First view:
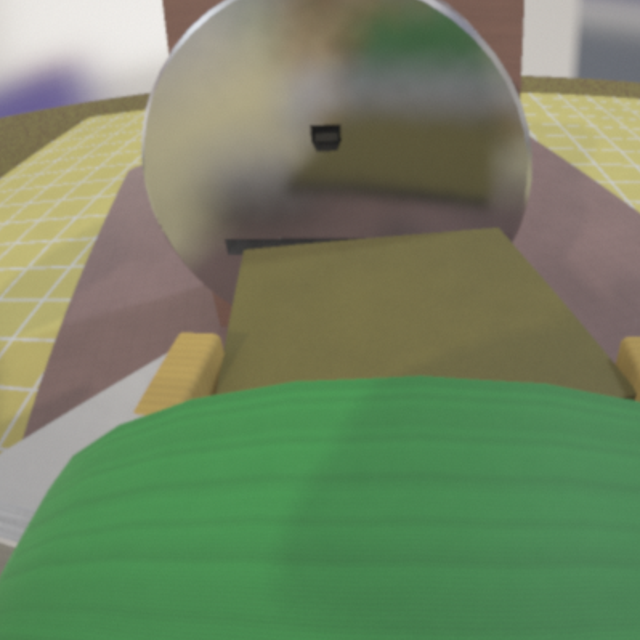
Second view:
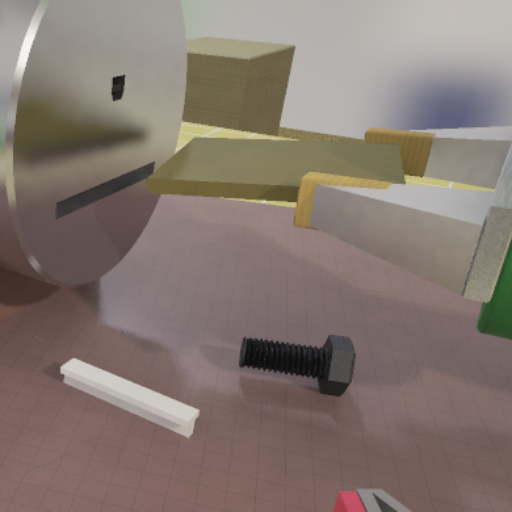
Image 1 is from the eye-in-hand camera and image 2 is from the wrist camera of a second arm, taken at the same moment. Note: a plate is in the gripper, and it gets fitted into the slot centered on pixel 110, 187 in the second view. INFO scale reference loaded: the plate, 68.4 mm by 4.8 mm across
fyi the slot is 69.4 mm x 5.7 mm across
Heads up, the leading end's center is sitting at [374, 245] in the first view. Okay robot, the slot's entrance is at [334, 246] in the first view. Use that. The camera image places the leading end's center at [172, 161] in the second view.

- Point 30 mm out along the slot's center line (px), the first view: [318, 303]
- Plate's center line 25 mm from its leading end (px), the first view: [388, 289]
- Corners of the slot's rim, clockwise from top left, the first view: [224, 239], [450, 238], [449, 255], [227, 255]
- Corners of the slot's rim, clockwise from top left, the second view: [56, 202], [154, 161], [153, 175], [55, 219]
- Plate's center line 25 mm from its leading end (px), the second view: [243, 165]
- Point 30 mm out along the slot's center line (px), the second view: [185, 205]
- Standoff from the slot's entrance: 17.2 mm
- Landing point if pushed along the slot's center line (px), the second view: [131, 153]
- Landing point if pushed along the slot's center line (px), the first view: [378, 217]
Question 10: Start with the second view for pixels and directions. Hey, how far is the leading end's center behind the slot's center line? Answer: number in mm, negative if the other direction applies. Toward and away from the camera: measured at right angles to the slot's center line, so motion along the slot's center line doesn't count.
10.2
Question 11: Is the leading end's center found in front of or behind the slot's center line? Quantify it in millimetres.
10.2 mm behind
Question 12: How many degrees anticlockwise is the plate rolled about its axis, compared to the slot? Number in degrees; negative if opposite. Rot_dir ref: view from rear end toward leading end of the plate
0
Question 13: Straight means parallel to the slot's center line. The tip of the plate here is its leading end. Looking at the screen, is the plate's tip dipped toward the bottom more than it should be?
Yes
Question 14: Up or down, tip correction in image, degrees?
Up 9°
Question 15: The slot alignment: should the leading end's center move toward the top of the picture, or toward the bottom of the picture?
Down
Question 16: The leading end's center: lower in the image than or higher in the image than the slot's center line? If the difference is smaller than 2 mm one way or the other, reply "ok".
Higher
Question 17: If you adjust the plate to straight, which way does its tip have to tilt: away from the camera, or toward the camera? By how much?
Away from the camera, 10 degrees
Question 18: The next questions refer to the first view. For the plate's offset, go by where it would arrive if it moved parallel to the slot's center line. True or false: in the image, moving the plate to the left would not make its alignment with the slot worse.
True
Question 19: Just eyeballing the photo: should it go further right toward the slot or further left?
It should go further left.
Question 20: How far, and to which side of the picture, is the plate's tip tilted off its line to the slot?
10° to the left
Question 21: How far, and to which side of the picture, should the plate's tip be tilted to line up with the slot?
10° to the right
